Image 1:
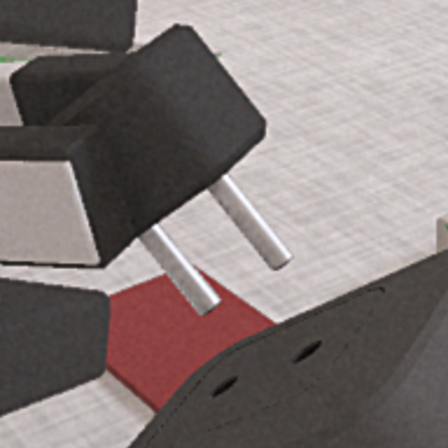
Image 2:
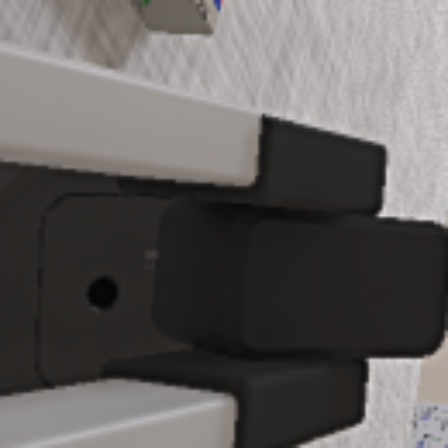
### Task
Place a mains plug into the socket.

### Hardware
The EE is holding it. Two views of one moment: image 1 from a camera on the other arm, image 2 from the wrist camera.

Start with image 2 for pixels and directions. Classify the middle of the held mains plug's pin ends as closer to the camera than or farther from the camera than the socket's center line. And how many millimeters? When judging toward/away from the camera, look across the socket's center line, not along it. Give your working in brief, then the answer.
Image 2: tip at (208, 263), socket at (155, 292)
Image 1: tip at (247, 287), socket at (264, 369)
Let g be the gap along the axis, d the offset away from image 2's camera, and s the offset downward in image 2
s ≈ -6.3 mm
In image 2 it looks 7.3 mm out along the axis: 0.54 g + 0.84 d + 0.02 s = 7.3
In image 1 it looks 12.8 mm out along the axis: 0.97 g - 0.2 d - 0.17 s = 12.8
Solving: g = 12.3 mm, d = 0.9 mm
Answer: Farther, 0.9 mm
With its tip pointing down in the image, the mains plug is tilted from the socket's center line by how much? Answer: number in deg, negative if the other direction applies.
-1
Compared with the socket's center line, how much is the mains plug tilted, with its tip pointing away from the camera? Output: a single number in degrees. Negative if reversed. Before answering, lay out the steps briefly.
Tip at (208, 263)
30 mm back along its center line: (309, 280)
If it were straight, that would be at (325, 280)
The difference has a component of 15.5 px closer to the camera
At about 5.24 px/mm, that's 15.5 / 5.24 = 3.0 mm
Its tail end leans asin(3.0 / 30) = 6° that way, so its tip points farther from the camera
Answer: 6
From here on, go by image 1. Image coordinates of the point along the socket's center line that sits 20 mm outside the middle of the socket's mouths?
(196, 271)
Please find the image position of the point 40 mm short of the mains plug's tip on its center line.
(95, 99)
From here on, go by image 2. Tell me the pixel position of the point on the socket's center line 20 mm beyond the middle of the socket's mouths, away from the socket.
(224, 304)
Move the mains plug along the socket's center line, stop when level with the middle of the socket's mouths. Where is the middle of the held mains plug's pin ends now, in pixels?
(166, 257)
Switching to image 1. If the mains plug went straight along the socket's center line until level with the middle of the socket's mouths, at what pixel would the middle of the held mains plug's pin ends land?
(287, 346)
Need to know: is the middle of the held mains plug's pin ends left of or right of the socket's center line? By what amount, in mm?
Right, 5.4 mm
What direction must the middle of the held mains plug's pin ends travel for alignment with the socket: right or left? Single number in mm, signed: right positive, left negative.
-5.4
